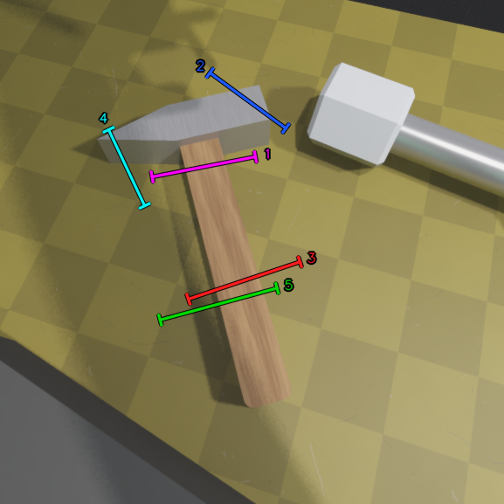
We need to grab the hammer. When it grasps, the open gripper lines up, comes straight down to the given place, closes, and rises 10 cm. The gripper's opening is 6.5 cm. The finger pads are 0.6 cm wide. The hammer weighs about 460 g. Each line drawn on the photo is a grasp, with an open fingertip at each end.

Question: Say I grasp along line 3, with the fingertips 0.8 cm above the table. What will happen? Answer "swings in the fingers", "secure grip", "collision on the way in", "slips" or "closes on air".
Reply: swings in the fingers
